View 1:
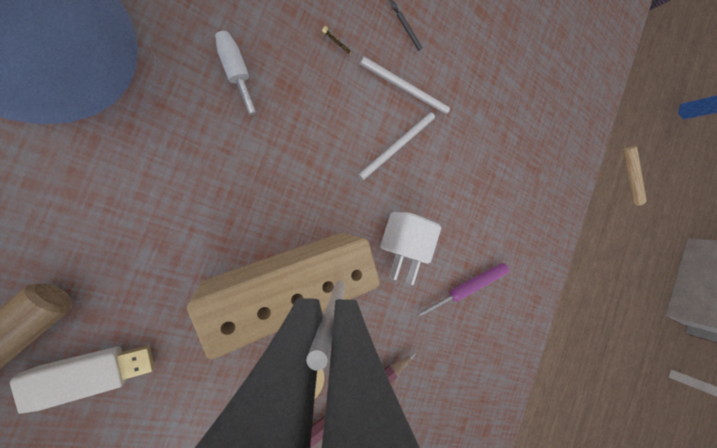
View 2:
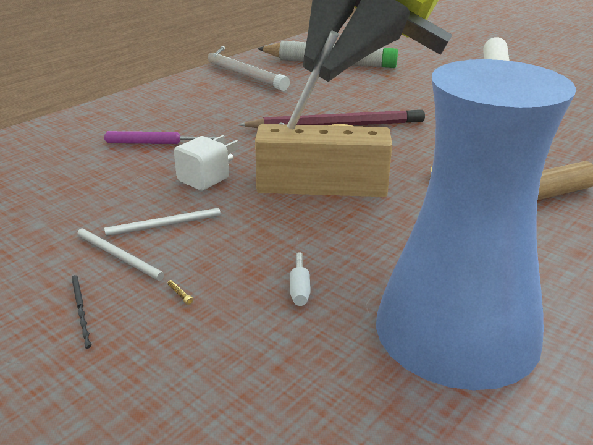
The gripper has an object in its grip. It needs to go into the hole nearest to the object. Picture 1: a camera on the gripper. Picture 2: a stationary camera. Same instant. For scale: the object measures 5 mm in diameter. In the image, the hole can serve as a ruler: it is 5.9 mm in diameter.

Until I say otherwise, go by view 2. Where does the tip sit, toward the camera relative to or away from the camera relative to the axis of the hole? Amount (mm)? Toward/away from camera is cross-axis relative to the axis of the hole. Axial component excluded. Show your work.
View 2: tip at (290, 126), hole at (299, 131)
View 1: tip at (340, 285), hole at (328, 287)
Let g be the gap along the axis, d the offset away from view 2's camera, and s the offset to the right in view 2
s ≈ -5.2 mm
In view 2 it looks 2.6 mm out along the axis: 0.91 g + 0.4 d = 2.6
In view 1 it looks 3.8 mm out along the axis: 0.38 g + 0.84 d - 0.39 s = 3.8
Solving: g = 2.4 mm, d = 1.0 mm
So: Away, 1.0 mm

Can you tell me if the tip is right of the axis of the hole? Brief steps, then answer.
Tip at (290, 126), hole at (299, 131)
Gap along the axis ≈ 2.4 mm
Pushed straight in, it lands at (290, 130)
Its miss has a component of 8.2 px left
Scale that way ≈ 1.58 px/mm
Offset = 8.2 / 1.58 = 5.2 mm
So: No

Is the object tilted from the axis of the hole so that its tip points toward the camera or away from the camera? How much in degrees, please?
Away, 9°

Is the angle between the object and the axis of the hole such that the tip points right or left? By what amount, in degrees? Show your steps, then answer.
Tip at (290, 126)
50 mm back along its center line: (322, 58)
If it were straight, that would be at (290, 48)
The difference has a component of 31.7 px right
At about 1.71 px/mm, that's 31.7 / 1.71 = 18.5 mm
Its tail end leans asin(18.5 / 50) = 22° that way, so its tip points left
So: Left, 22°

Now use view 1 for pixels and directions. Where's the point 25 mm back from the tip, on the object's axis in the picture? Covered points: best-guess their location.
(334, 302)

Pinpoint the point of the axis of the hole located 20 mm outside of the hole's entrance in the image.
(341, 299)

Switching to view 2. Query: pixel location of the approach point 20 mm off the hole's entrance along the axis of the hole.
(299, 101)

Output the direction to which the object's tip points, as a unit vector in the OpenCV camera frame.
[-0.38, 0.70, 0.60]

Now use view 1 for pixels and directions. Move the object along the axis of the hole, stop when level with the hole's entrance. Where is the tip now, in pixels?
(338, 284)

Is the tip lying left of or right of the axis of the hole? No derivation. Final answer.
Right

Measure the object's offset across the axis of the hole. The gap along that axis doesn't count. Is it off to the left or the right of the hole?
right

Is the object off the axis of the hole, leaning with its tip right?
Yes
